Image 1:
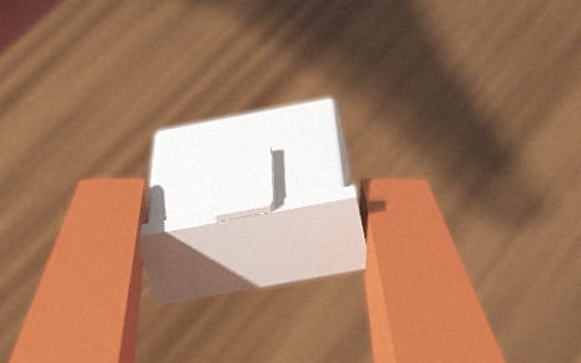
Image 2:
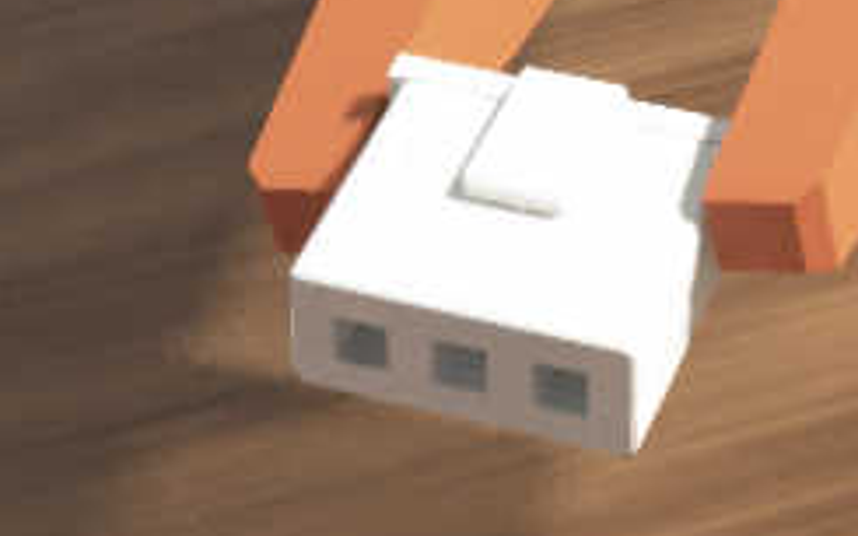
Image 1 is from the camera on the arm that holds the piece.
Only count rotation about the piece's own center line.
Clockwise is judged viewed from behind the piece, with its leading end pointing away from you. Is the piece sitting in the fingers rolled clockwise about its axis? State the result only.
no
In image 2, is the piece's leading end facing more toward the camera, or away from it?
toward
